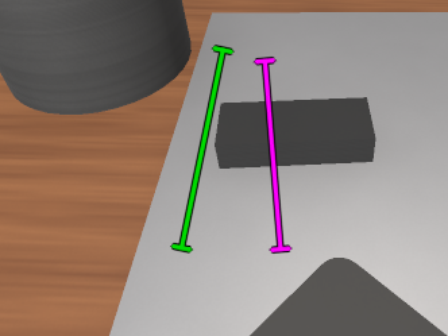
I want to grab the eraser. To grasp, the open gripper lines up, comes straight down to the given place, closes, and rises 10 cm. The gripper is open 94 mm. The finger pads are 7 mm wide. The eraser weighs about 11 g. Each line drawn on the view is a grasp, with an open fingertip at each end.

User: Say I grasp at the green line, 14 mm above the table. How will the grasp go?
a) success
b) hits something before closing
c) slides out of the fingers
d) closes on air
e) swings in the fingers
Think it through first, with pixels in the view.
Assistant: Open fingertips: (222, 50) and (181, 247)
Way in: clear.
Between the pads: nothing. They close 2 mm short of it.
Answer: d
